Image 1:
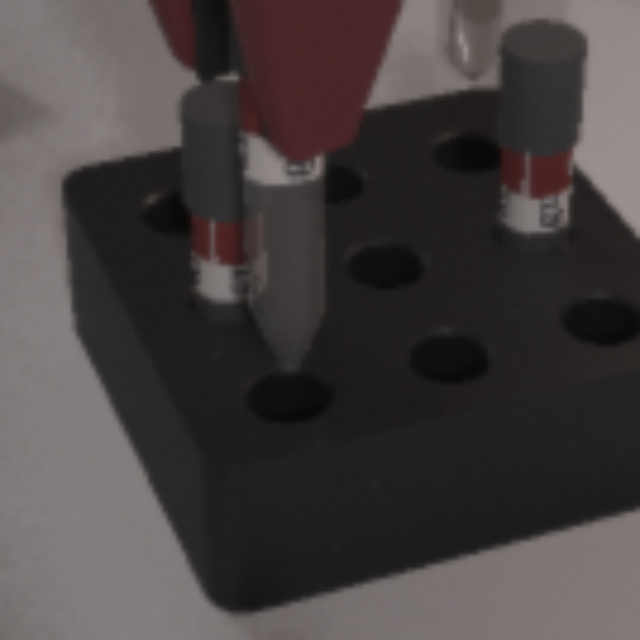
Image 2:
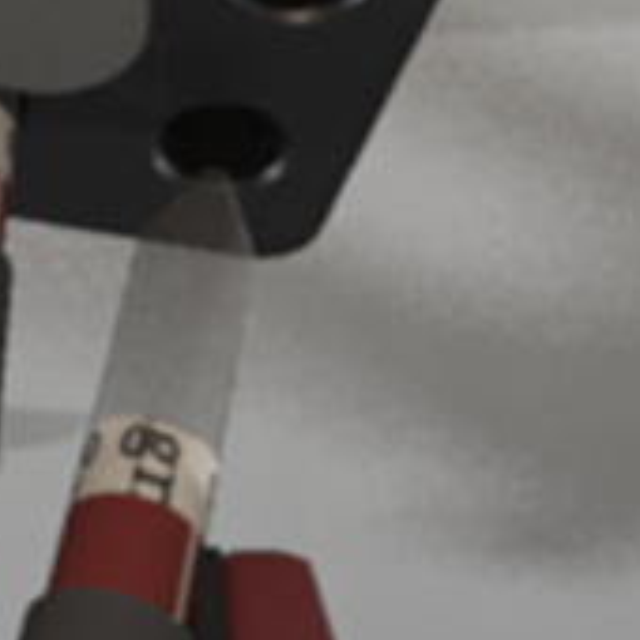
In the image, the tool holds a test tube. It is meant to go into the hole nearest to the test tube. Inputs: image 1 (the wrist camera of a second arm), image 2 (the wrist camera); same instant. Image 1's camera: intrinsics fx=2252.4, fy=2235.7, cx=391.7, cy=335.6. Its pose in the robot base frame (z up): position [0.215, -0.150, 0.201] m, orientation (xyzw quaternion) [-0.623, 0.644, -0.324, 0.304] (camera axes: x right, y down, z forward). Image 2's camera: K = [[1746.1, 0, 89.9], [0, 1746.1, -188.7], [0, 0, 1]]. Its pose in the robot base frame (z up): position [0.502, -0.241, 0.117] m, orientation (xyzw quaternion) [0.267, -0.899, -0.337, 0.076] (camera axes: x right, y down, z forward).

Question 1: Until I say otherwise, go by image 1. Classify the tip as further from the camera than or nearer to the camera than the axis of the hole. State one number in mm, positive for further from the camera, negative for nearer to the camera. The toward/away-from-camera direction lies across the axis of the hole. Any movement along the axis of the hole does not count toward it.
0.9
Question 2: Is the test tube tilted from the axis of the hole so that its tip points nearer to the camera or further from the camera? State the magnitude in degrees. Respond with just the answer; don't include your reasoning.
nearer, 11 degrees
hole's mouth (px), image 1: [288, 393]
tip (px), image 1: [290, 367]
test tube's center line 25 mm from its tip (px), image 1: [282, 181]
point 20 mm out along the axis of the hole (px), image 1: [286, 264]
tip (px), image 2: [214, 178]
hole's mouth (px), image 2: [221, 149]
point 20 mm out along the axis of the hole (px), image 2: [224, 364]
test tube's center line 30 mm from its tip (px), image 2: [140, 504]
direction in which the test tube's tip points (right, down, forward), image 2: [0.22, -0.56, 0.80]
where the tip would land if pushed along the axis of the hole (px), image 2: [213, 143]
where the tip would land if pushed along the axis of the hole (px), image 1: [290, 389]
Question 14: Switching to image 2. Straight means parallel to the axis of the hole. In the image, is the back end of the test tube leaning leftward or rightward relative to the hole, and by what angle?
Leftward, 10°
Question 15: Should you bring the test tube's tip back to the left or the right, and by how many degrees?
The left, 10°
